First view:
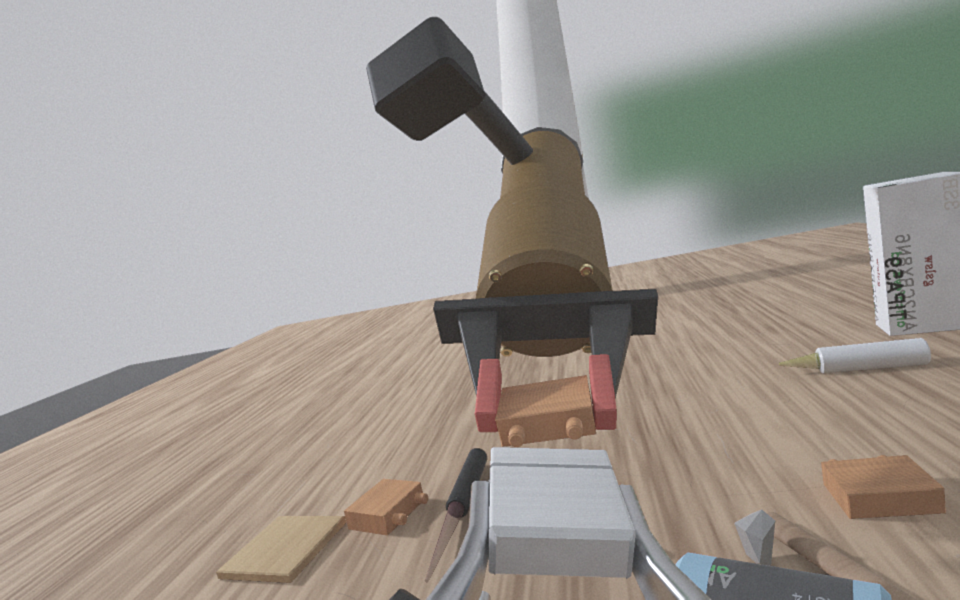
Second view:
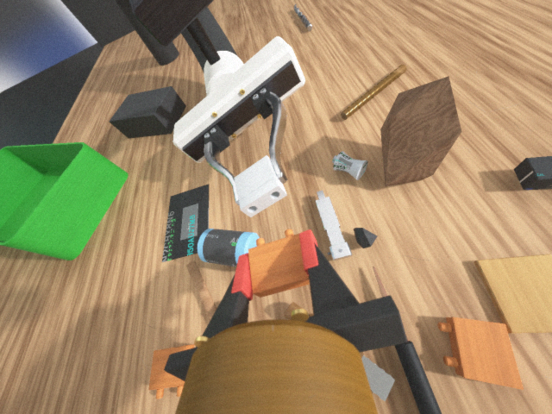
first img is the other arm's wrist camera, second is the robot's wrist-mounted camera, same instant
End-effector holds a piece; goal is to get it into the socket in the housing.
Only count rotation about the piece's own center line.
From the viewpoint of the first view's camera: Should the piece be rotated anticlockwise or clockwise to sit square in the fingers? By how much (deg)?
7° clockwise
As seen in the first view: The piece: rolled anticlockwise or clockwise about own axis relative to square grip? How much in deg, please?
7° anticlockwise
